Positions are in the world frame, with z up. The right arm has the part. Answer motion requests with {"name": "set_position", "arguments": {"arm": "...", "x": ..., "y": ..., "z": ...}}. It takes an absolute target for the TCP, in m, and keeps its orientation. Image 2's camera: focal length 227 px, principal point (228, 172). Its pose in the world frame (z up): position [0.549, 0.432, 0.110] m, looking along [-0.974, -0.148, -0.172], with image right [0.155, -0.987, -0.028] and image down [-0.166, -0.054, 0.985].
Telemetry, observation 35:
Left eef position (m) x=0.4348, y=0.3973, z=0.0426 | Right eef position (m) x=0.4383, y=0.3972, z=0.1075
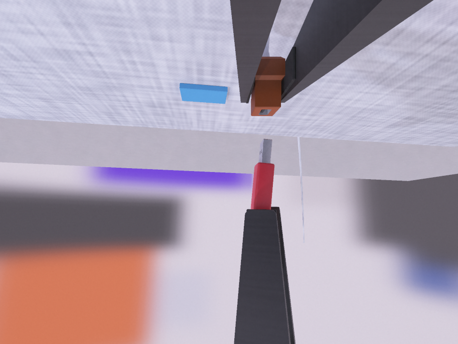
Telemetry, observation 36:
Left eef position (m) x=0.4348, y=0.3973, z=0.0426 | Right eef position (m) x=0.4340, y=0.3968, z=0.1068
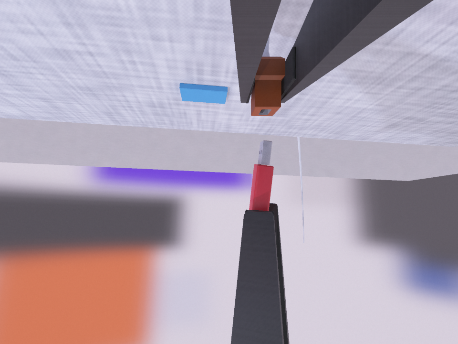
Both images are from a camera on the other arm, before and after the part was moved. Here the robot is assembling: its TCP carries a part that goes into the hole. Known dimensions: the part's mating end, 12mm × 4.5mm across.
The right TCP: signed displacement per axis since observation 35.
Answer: x=-0.0043, y=-0.0004, z=-0.0007
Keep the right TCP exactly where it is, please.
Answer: {"name": "set_position", "arguments": {"arm": "right", "x": 0.4340, "y": 0.3968, "z": 0.1068}}
